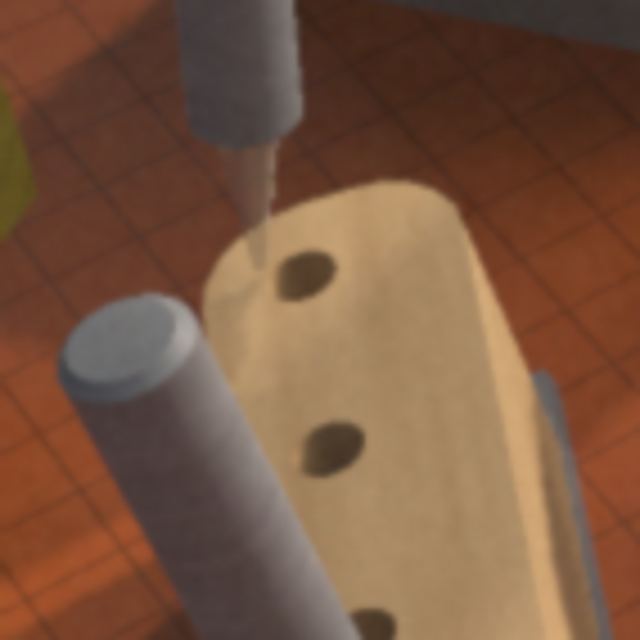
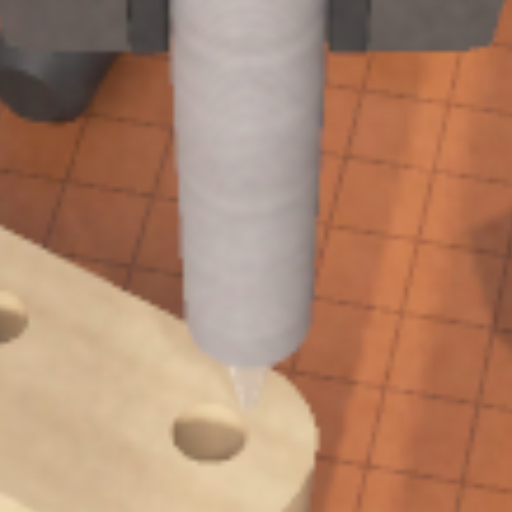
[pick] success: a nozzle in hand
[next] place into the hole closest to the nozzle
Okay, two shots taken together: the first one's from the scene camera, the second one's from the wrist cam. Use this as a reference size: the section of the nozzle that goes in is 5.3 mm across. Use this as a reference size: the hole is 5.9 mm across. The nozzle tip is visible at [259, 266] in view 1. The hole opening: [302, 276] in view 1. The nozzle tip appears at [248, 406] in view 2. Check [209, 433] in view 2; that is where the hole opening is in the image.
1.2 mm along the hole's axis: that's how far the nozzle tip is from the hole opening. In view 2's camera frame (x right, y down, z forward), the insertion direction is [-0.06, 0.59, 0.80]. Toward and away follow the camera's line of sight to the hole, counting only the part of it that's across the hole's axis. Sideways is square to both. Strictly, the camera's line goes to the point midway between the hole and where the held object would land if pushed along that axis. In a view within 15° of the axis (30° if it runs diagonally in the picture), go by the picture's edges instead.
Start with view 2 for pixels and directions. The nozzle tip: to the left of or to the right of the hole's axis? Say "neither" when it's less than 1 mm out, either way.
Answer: Right

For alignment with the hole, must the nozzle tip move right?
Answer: No

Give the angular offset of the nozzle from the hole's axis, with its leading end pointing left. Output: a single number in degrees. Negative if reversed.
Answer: -2

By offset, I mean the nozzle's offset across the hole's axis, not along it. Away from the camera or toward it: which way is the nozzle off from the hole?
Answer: away

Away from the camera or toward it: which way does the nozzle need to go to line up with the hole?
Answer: toward

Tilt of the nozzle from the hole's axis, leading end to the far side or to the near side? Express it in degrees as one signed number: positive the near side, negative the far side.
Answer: -15
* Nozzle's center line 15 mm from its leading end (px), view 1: [246, 129]
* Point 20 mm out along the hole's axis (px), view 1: [227, 120]
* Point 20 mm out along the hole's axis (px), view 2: [221, 259]
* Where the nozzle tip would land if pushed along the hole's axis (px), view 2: [248, 416]
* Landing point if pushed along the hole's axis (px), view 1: [263, 275]
